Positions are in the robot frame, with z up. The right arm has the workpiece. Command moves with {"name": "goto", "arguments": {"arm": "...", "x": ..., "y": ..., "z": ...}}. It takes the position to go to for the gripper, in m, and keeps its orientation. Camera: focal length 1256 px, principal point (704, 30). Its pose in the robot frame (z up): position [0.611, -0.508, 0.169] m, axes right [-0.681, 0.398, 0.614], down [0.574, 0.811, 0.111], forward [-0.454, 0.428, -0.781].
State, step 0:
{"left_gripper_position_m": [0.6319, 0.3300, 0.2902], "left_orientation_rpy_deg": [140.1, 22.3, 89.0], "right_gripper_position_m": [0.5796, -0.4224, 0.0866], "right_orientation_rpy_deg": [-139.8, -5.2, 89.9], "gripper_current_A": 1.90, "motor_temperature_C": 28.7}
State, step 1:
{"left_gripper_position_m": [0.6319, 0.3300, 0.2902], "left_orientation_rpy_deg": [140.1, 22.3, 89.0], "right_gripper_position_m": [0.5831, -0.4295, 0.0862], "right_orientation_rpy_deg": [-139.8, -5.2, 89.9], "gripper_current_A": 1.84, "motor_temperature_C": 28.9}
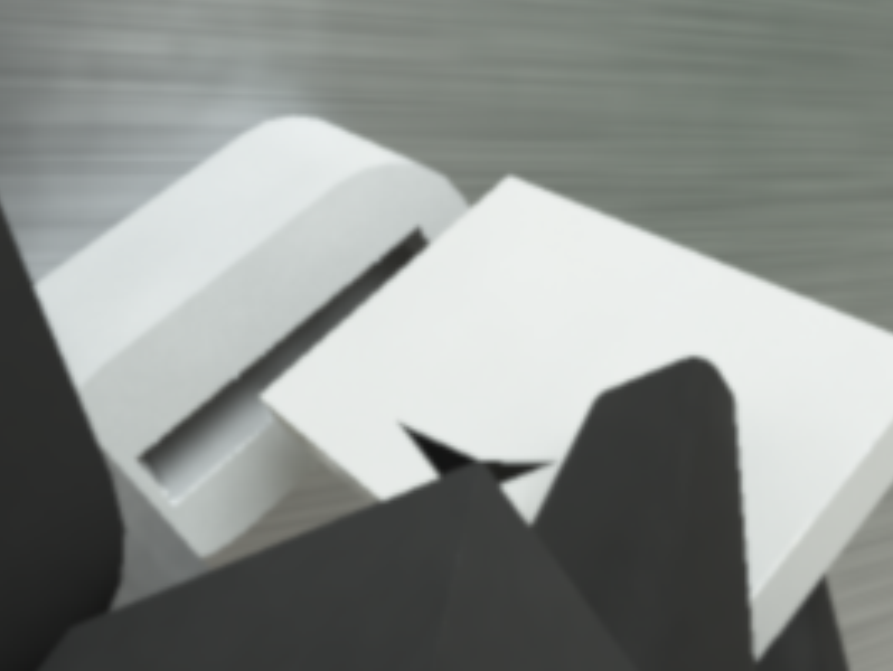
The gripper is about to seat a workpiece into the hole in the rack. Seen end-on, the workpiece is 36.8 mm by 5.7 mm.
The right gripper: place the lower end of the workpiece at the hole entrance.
{"name": "goto", "arguments": {"arm": "right", "x": 0.5952, "y": -0.4288, "z": 0.0809}}

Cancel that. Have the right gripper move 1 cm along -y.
{"name": "goto", "arguments": {"arm": "right", "x": 0.5831, "y": -0.4395, "z": 0.0862}}
